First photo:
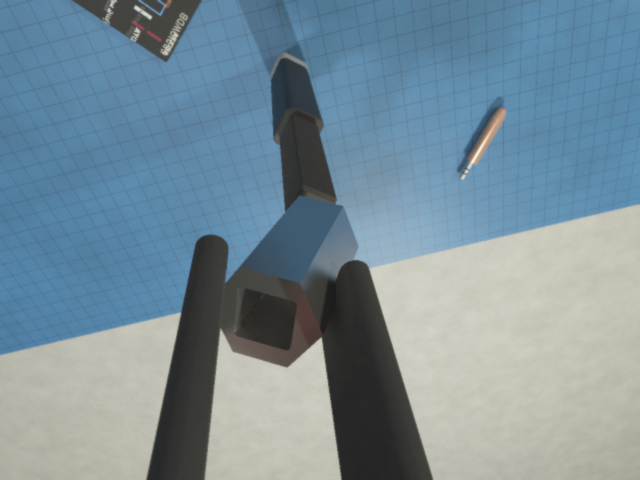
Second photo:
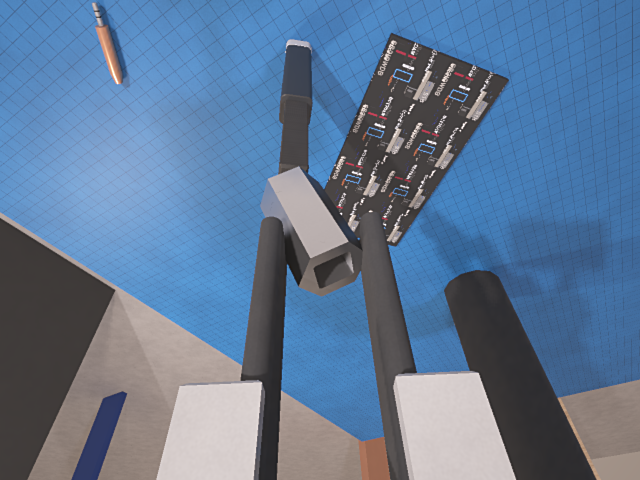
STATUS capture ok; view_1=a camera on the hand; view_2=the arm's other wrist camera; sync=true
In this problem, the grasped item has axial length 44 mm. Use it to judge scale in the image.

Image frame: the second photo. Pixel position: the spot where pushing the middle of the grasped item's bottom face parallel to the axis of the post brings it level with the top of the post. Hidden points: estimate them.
(290, 176)
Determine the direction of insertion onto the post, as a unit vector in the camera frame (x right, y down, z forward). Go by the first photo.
[-0.10, -0.56, 0.82]
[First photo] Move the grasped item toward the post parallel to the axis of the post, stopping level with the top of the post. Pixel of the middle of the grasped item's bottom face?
(312, 214)
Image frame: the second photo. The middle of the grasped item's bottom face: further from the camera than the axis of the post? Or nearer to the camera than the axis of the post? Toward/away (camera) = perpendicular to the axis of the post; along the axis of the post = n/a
nearer
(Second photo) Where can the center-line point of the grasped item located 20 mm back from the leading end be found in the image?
(307, 225)
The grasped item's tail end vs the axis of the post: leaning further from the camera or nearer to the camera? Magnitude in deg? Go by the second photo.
0°
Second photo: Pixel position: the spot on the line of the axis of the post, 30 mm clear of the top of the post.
(290, 225)
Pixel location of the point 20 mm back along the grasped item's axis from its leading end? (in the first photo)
(296, 267)
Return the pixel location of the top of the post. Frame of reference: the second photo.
(292, 179)
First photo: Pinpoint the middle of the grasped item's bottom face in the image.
(315, 235)
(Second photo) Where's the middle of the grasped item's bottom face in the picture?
(289, 193)
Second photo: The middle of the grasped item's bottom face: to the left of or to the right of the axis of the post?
left
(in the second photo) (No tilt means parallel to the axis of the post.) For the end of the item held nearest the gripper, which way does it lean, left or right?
right
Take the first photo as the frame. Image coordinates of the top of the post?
(311, 209)
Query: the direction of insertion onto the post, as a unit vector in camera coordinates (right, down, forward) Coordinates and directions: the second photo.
[-0.03, -0.69, 0.72]
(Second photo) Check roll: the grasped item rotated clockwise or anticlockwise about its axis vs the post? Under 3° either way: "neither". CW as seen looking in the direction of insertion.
anticlockwise
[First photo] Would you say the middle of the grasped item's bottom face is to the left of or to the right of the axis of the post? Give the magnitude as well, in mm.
0.1 mm right
